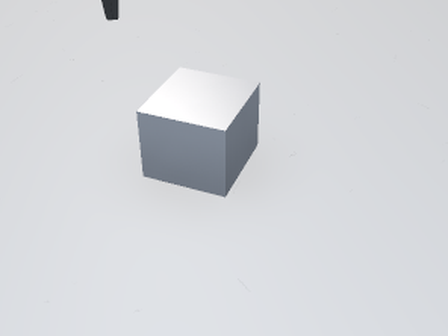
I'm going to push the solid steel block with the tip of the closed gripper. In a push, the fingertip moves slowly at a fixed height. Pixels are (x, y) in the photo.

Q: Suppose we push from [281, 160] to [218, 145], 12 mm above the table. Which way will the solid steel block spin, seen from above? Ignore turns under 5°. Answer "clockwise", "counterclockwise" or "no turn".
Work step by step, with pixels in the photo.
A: In the photo, it goes mostly left.
The center of mass is at [201, 129]. Projected to the push's height, it's at [201, 141].
The push's line passes through the center of mass.
Pushing left, through the center of mass, slides it with almost no turn.
Answer: no turn
